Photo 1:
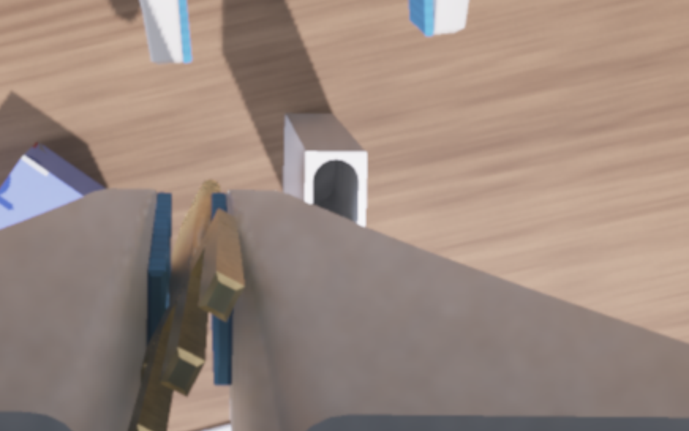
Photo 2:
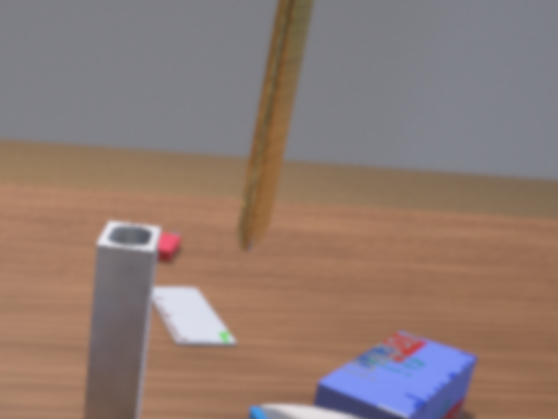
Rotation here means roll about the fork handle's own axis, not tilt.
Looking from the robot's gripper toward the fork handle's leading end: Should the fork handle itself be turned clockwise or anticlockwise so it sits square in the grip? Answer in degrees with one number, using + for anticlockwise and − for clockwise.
+27
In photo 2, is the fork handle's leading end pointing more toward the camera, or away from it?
Away
